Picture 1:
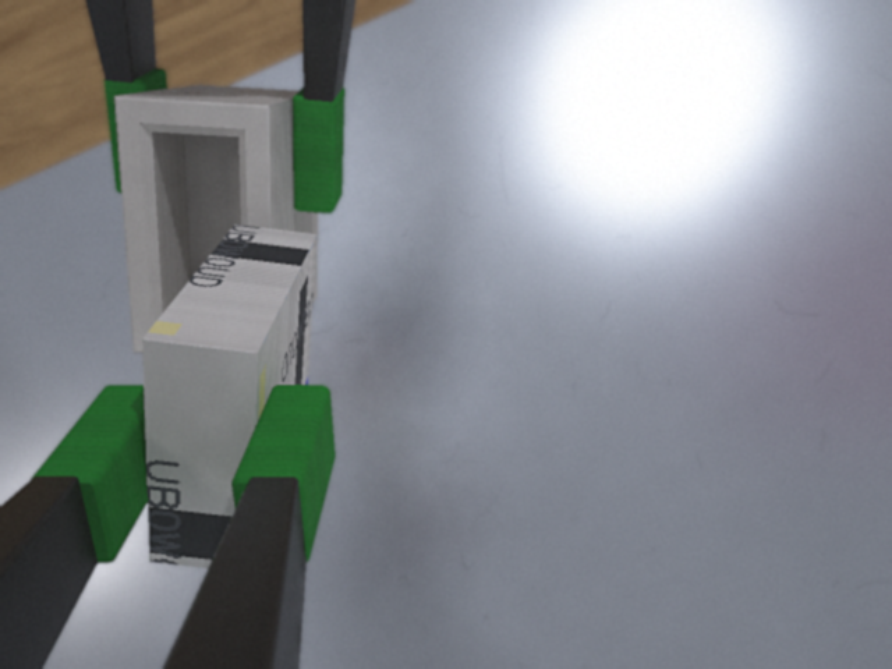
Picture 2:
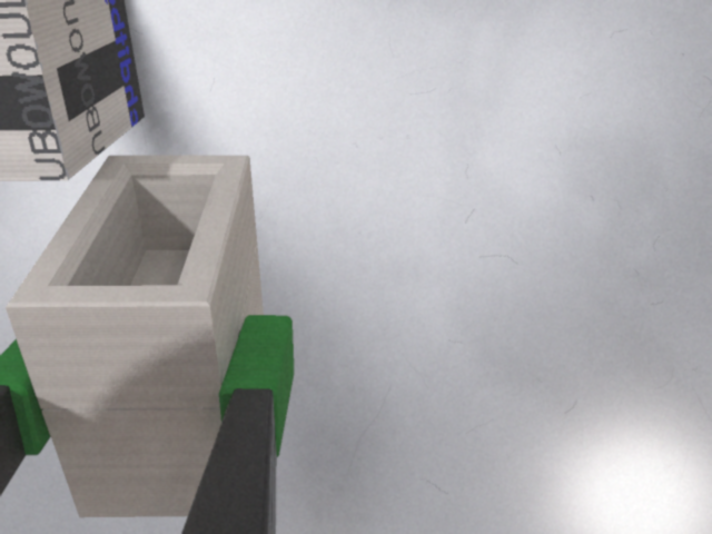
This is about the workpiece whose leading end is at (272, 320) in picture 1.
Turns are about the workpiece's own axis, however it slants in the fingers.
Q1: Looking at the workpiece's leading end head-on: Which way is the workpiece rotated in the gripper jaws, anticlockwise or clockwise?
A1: Anticlockwise
